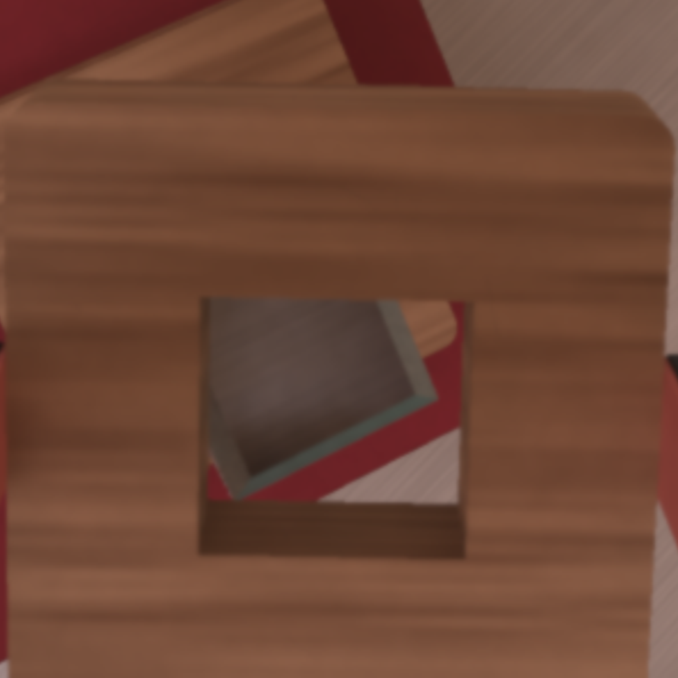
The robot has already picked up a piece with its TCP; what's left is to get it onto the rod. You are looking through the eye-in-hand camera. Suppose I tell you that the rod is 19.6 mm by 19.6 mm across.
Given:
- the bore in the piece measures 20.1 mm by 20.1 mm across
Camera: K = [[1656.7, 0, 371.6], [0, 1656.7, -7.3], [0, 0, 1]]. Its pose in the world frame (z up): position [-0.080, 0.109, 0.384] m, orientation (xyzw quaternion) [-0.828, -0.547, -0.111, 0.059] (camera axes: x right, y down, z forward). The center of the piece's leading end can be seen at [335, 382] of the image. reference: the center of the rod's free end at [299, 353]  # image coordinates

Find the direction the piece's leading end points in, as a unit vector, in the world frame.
[-0.02, 0.26, -0.96]
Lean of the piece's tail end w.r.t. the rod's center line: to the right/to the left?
Left
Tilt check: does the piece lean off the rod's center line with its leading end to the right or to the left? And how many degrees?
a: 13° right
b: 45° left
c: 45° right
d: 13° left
a
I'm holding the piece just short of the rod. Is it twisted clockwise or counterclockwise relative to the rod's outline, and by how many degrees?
Clockwise, 23 degrees.
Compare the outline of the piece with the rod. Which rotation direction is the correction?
Counterclockwise
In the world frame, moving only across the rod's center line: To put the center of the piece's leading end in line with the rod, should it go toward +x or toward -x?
-x
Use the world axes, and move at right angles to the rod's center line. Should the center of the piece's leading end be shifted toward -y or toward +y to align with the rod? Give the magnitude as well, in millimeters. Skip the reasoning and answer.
1 mm -y
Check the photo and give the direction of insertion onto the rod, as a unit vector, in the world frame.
[0.00, 0.00, -1.00]
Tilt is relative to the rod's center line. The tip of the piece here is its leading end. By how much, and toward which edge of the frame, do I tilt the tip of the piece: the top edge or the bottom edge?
7° toward the bottom edge
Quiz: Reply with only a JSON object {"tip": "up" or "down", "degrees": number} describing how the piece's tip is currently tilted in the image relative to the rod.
{"tip": "up", "degrees": 7}
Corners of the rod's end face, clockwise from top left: [177, 311], [347, 230], [416, 394], [250, 478]
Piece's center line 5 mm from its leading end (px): [334, 406]
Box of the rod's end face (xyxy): [177, 230, 416, 478]
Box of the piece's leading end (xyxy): [28, 77, 653, 670]
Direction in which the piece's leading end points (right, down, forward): [-0.01, -0.14, 0.99]
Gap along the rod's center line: 8 mm
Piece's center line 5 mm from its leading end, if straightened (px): [350, 398]
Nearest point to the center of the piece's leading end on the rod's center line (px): [321, 378]
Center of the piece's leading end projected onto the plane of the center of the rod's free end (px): [312, 357]
